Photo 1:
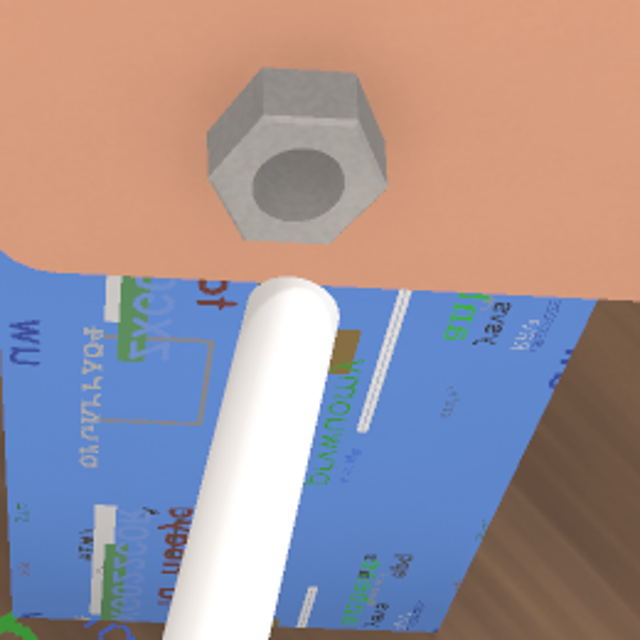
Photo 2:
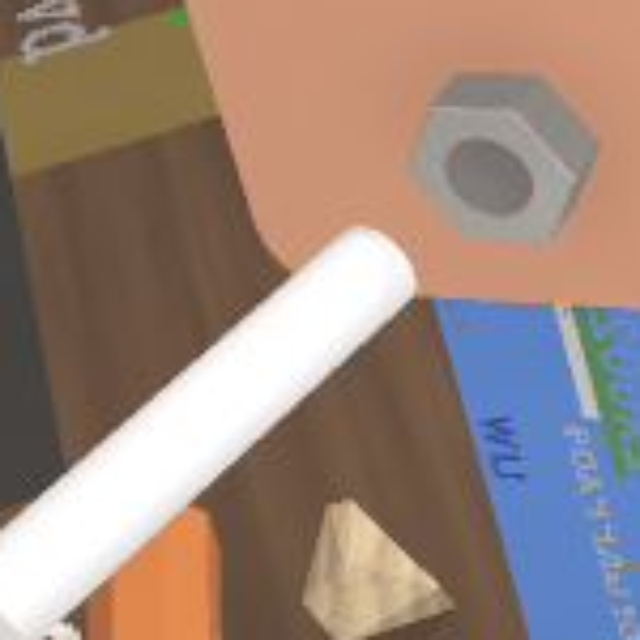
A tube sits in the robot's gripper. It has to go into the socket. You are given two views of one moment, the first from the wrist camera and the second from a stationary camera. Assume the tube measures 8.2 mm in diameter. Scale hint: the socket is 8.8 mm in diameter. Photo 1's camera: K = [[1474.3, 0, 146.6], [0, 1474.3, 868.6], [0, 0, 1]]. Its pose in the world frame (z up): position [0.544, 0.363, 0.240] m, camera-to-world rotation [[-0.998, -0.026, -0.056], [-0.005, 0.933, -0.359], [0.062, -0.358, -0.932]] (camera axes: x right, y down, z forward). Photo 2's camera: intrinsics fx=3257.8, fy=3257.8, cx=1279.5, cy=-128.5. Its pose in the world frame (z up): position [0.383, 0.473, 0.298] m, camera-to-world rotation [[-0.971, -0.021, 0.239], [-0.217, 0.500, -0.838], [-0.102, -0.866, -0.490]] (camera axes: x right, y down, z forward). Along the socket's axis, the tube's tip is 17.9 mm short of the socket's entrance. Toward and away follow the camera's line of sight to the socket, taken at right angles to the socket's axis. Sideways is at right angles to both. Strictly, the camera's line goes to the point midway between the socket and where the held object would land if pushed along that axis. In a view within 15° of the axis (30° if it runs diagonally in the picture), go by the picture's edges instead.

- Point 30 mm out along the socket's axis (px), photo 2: (338, 384)
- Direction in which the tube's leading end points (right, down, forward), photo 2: [0.42, -0.47, 0.77]
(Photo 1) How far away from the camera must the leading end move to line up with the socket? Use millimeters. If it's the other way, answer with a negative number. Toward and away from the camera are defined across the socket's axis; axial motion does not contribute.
3.5
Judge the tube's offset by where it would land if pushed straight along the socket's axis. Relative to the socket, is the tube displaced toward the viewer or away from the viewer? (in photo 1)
Toward the viewer
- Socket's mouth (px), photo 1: (298, 186)
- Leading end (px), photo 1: (292, 312)
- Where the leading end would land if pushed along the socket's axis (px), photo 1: (286, 157)
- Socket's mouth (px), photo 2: (488, 177)
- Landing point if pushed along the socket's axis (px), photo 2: (465, 148)
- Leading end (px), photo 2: (376, 266)
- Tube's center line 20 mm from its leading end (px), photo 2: (221, 404)
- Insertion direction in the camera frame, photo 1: [0.00, -0.93, 0.36]
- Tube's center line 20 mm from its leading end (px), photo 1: (249, 496)
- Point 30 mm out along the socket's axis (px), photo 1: (309, 450)
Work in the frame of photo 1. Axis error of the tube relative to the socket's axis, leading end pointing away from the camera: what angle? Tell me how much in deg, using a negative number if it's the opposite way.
3
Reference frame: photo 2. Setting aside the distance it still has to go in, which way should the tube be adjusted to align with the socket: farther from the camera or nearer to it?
Farther
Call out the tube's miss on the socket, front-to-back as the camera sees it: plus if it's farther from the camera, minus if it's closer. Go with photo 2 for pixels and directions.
-1.4 mm
